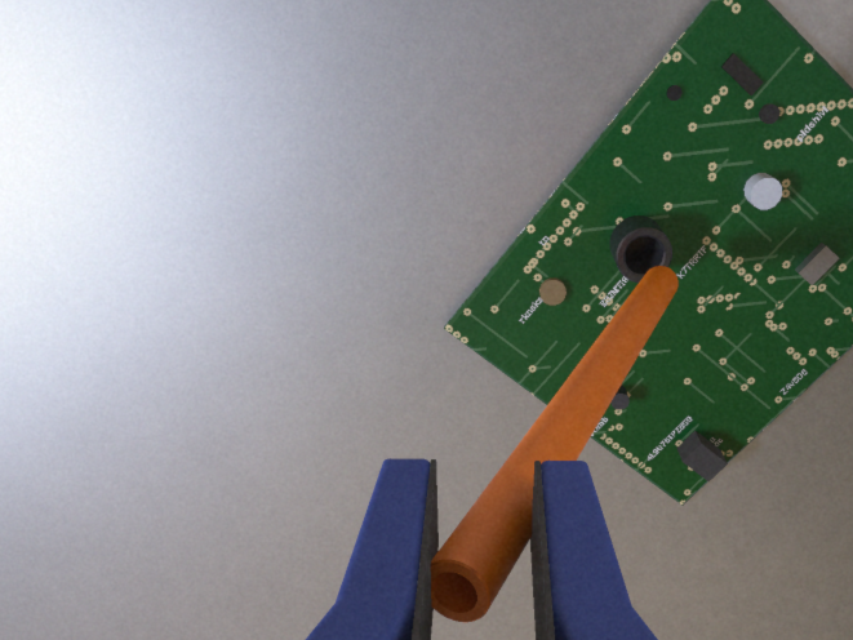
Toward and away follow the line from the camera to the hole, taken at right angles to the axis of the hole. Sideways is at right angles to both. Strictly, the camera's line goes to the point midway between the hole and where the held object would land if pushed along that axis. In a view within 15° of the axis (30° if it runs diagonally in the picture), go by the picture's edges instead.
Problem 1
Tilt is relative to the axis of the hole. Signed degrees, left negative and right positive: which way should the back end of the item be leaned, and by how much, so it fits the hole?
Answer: +16.0°
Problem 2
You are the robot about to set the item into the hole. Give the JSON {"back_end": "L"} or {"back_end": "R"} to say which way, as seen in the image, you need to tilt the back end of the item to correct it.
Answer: {"back_end": "R"}
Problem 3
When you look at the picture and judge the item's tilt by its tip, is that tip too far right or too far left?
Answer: The tip is too far right.
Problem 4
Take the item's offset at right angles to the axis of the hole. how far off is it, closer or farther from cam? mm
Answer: farther, 3.9 mm
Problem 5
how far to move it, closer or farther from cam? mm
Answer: closer, 3.9 mm
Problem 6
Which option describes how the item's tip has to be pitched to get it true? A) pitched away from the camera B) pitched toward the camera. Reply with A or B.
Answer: B
